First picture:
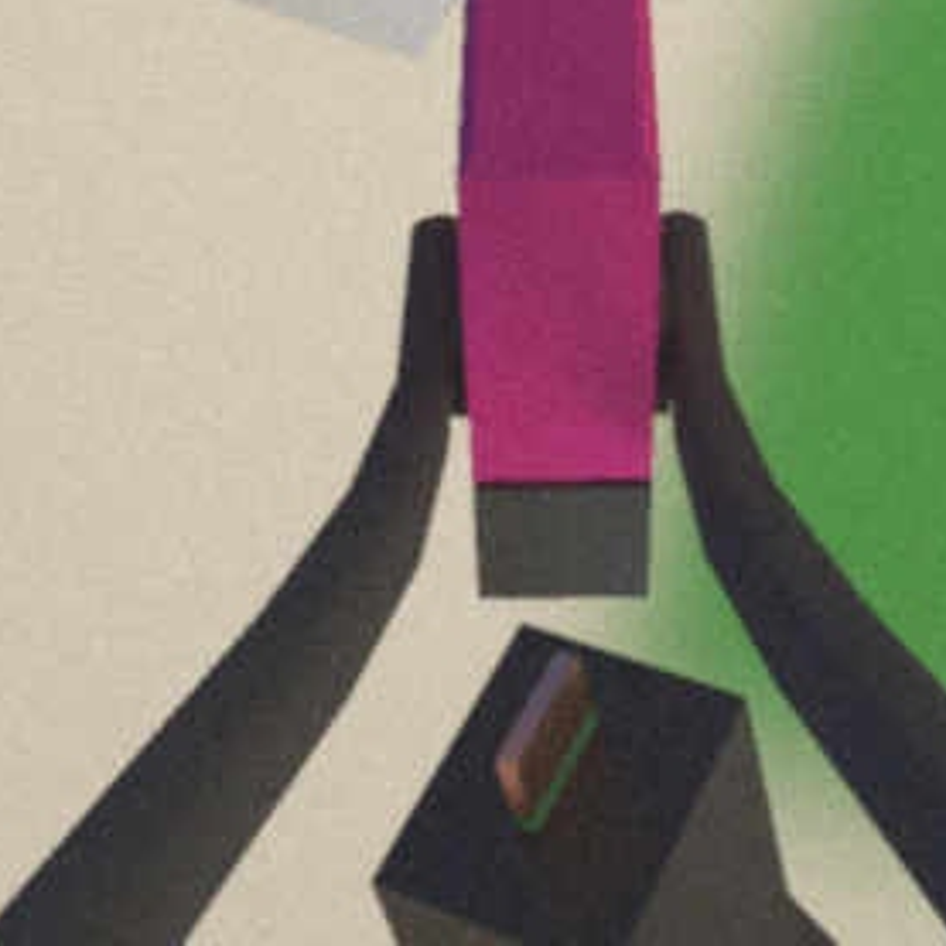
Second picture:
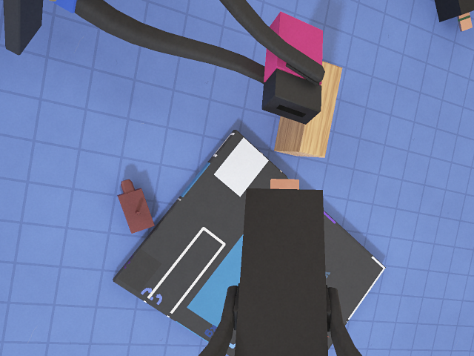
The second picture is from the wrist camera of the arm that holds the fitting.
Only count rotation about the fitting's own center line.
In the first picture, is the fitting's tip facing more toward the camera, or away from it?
toward

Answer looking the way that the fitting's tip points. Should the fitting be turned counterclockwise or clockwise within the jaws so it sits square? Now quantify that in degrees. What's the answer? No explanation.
0.0°
